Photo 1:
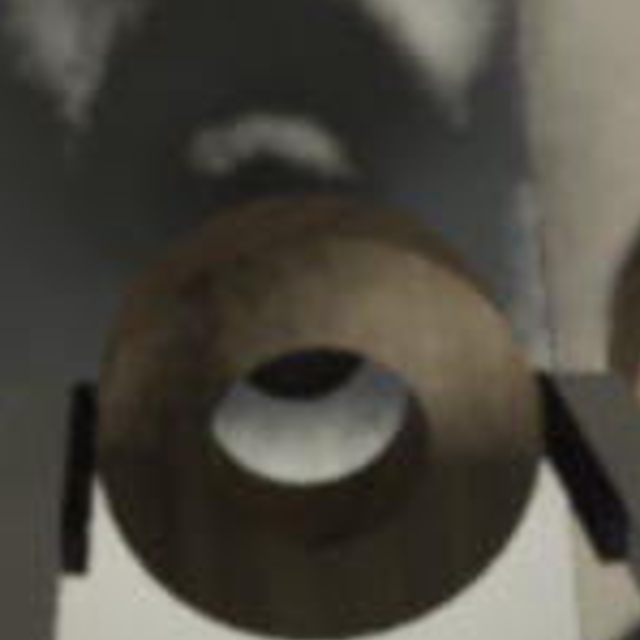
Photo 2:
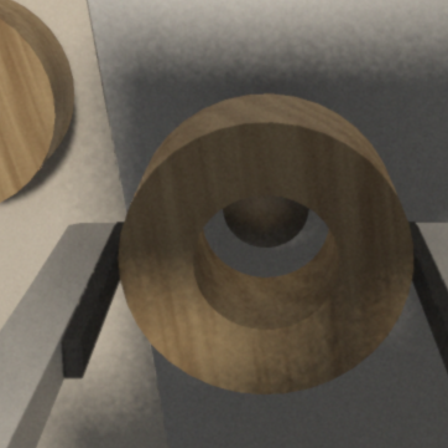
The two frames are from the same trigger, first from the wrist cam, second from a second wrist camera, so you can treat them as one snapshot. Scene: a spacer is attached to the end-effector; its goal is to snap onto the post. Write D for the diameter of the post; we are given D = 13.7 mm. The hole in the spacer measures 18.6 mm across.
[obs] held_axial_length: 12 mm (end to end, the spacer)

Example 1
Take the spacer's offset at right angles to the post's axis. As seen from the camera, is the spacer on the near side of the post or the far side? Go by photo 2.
near

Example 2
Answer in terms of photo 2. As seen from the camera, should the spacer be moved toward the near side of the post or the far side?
far

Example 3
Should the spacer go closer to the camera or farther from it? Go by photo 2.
Farther
